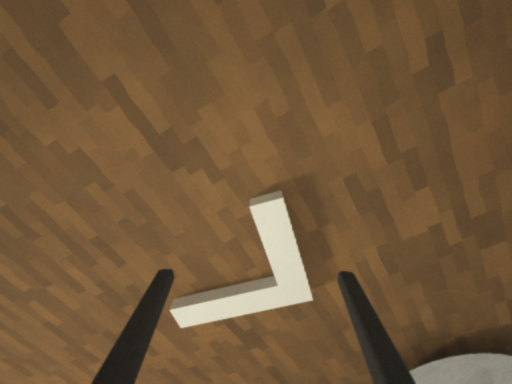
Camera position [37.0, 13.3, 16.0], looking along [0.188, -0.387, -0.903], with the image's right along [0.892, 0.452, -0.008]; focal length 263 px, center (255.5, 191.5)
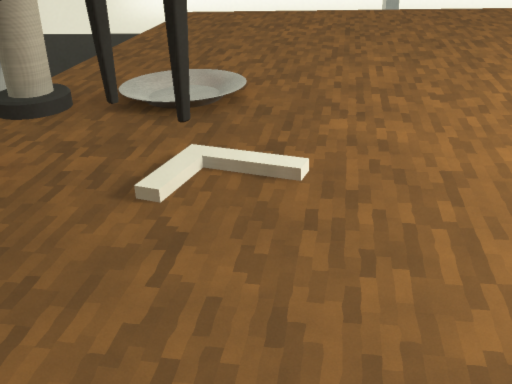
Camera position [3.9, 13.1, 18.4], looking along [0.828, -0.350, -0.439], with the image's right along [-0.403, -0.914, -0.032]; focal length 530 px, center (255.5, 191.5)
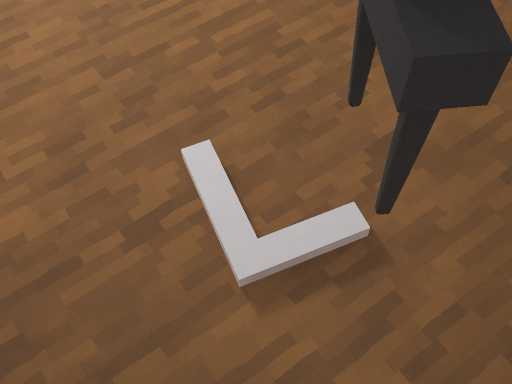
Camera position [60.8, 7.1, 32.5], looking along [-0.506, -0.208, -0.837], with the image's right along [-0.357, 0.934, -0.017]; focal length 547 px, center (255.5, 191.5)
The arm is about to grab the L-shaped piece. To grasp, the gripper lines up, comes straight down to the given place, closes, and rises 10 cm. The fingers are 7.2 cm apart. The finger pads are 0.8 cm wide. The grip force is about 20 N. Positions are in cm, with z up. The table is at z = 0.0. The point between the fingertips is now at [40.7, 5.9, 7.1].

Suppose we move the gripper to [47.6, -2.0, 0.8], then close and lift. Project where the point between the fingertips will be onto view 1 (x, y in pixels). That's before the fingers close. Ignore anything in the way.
[288, 314]

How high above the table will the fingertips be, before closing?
0.8 cm

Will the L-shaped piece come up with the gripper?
No.
